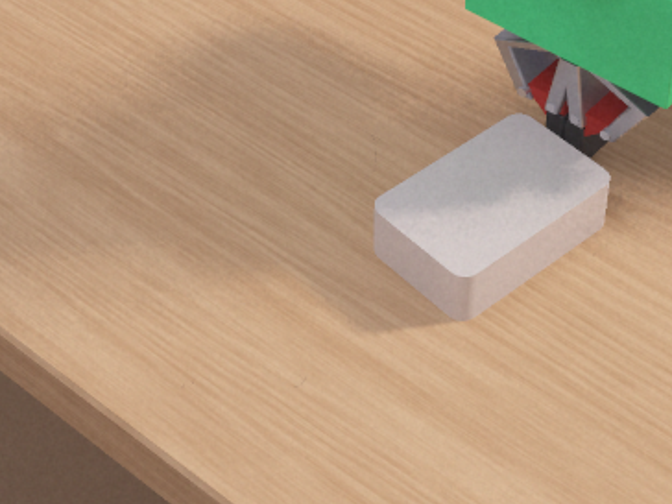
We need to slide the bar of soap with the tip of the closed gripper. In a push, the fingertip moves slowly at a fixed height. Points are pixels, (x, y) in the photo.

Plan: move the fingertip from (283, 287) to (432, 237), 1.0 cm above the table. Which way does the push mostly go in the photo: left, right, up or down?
right

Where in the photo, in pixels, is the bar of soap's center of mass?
(491, 213)

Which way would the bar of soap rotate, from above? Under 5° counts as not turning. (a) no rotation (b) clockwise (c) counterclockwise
a
